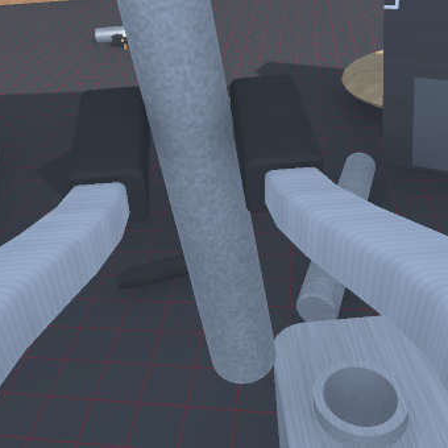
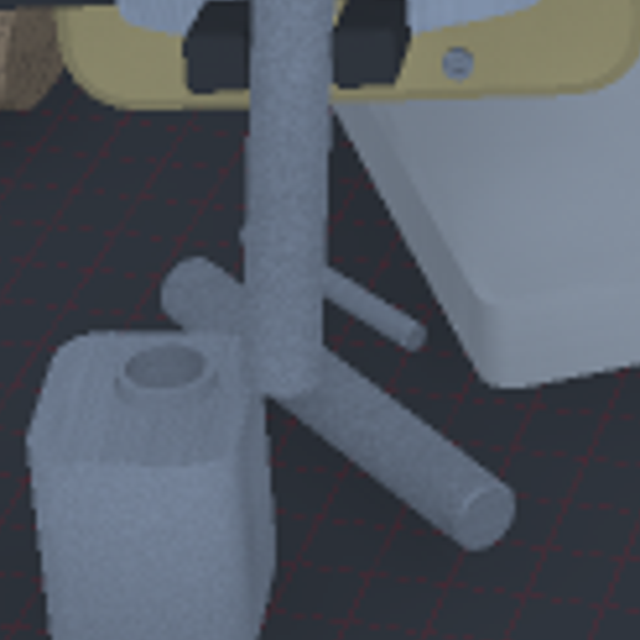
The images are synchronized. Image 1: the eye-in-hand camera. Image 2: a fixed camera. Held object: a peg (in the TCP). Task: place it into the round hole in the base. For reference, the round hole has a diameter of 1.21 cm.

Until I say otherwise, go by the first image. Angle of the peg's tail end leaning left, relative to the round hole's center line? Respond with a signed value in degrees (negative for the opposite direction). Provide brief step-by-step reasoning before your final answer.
Lower end at (244, 357)
50 mm back along its center line: (191, 124)
If it were straight, that would be at (219, 102)
The difference has a component of 23.7 px left
At about 6.76 px/mm, that's 23.7 / 6.76 = 3.5 mm
Its tail end leans asin(3.5 / 50) = 4° that way, so its lower end points right
Final answer: +4
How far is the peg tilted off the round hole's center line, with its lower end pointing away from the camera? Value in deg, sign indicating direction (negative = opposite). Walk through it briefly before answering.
If it were straight, the peg would be seen about 45° from end-on
It's seen about 38° from end-on
Its tail end leans 45 - 38 = 7° towards the camera, so its lower end points away from the camera
Final answer: +7
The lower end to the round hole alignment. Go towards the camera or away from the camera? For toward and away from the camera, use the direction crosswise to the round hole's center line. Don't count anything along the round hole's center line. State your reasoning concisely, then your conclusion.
The first image: lower end at (244, 357), round hole at (359, 395)
The second image: lower end at (280, 381), round hole at (165, 366)
Let g be the gap along the axis, d the offset away from the first image's camera, and s the offset to the right in the first image
s ≈ -19.6 mm
In the first image it looks 3.9 mm out along the axis: 0.67 g + 0.74 d + 0.09 s = 3.9
In the second image it looks -3.9 mm out along the axis: 0.84 g - 0.51 d + 0.19 s = -3.9
Solving: g = 2.9 mm, d = 5.1 mm
Final answer: Towards
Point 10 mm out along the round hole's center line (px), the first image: (359, 349)
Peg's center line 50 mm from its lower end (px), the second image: (291, 66)
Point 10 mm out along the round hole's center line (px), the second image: (159, 310)
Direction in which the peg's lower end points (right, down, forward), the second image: [-0.04, 0.90, 0.42]
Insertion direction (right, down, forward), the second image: [0.06, 0.85, 0.52]
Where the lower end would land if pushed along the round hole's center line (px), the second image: (282, 397)
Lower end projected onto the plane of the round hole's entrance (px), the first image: (245, 369)
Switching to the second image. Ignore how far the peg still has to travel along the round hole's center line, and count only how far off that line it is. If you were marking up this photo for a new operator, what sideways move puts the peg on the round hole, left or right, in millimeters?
Left, 16.8 mm
